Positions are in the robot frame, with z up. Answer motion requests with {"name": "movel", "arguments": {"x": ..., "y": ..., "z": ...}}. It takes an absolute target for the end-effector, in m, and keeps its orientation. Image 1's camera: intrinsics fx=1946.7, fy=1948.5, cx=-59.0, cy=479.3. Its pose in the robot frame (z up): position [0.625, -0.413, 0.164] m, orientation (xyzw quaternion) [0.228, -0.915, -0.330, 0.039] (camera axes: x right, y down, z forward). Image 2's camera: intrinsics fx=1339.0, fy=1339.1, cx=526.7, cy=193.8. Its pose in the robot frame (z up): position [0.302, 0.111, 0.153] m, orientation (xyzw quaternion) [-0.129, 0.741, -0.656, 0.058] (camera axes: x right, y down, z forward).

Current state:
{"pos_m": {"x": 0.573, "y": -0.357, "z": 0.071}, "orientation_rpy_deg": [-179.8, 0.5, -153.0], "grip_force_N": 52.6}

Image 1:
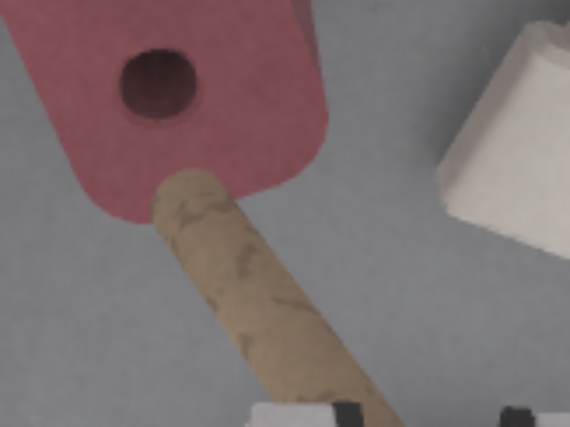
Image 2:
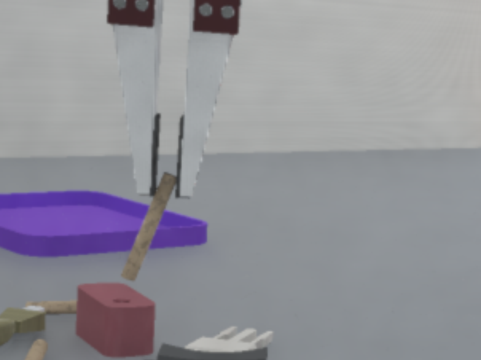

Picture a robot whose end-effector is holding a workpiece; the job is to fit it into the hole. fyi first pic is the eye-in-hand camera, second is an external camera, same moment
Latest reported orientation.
[-179.8, 0.5, -153.0]
